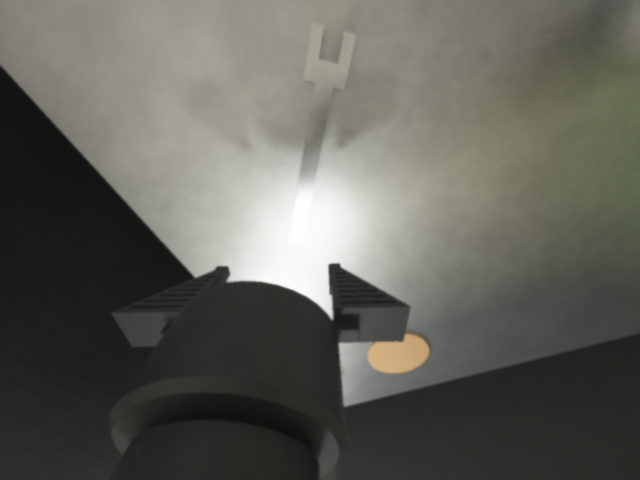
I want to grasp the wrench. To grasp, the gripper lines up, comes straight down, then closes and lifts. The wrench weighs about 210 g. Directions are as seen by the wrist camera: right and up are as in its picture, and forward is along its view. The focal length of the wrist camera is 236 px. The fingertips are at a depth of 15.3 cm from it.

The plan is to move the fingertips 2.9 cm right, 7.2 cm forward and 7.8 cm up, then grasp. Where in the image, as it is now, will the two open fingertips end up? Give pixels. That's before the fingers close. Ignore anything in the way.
(288, 179) and (355, 177)

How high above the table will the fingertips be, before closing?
0.5 cm

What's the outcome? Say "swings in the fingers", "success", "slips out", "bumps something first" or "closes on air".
success

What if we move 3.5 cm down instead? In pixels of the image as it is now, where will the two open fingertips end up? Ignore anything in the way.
(229, 323) and (328, 321)

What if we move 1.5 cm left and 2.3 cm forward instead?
(221, 266) and (306, 264)

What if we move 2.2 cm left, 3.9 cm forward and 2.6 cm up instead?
(221, 232) and (299, 230)
